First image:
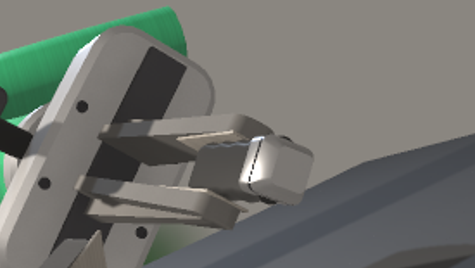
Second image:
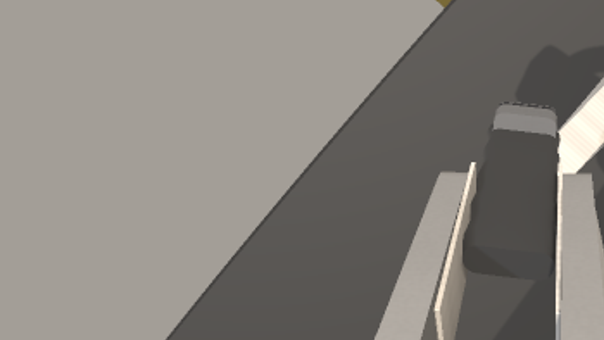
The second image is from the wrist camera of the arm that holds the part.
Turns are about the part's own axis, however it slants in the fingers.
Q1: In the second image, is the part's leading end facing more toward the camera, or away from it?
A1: Away

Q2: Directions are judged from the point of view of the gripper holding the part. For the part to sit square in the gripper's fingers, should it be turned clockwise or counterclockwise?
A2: Counterclockwise

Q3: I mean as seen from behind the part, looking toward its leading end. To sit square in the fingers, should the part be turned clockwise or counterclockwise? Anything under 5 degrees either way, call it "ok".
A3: Counterclockwise
